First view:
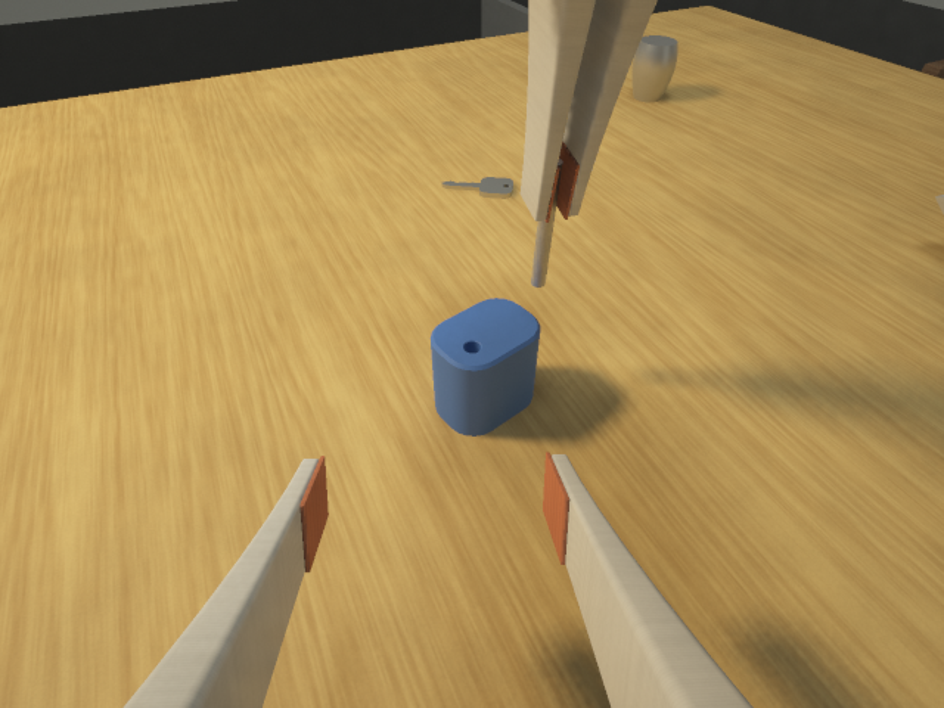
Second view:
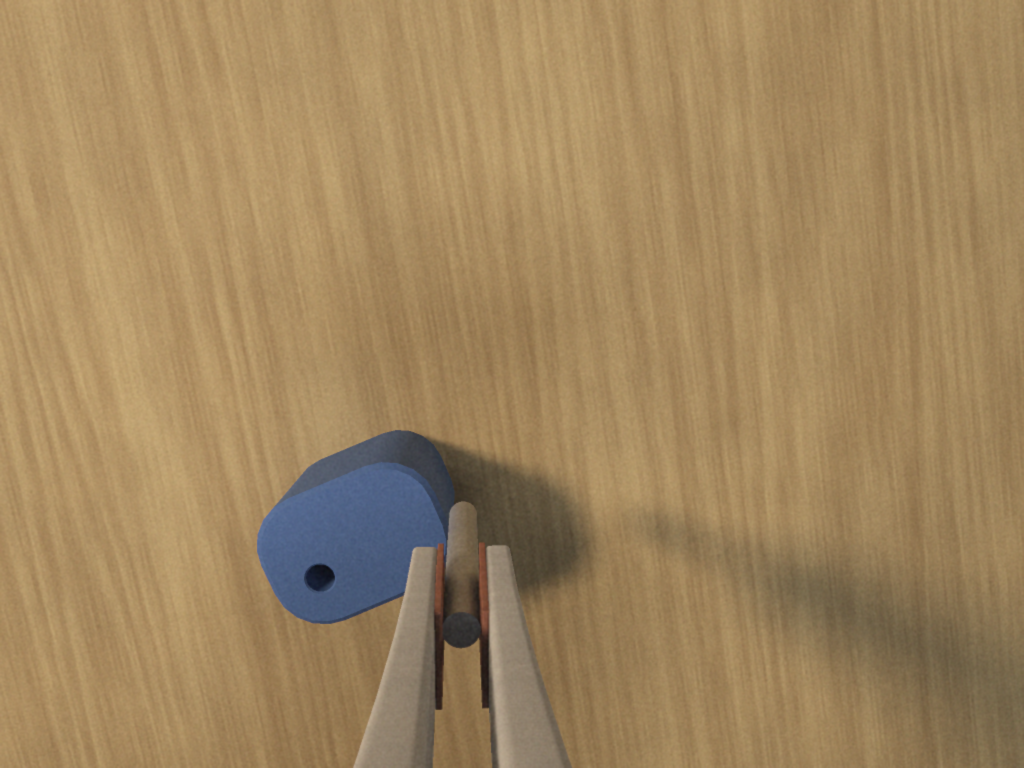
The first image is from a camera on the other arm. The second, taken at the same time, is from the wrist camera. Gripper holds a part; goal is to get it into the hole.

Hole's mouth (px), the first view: [472, 346]
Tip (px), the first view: [538, 282]
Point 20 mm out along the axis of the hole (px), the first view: [472, 303]
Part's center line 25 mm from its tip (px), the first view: [545, 226]
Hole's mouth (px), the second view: [320, 578]
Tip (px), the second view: [463, 514]
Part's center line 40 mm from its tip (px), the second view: [461, 601]
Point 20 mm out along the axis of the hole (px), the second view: [301, 617]
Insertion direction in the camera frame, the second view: [-0.05, -0.13, 0.99]
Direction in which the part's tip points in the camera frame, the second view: [-0.05, -0.17, 0.98]
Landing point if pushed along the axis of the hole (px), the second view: [463, 501]
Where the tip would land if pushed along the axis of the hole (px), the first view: [536, 302]
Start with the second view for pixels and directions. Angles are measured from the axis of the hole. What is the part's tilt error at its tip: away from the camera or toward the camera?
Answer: The tip is off by 2° toward the camera.
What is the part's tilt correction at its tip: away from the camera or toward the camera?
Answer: The tip needs 2° away from the camera.
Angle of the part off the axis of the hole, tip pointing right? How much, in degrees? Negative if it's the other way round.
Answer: -1
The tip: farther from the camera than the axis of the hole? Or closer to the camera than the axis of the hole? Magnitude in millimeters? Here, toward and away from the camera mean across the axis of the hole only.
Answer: Closer, 25 mm
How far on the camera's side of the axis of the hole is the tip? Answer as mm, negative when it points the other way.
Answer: 25
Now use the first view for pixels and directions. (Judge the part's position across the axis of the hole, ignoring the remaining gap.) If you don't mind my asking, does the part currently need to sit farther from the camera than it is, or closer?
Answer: closer
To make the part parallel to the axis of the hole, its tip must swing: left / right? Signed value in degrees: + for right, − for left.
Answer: 1
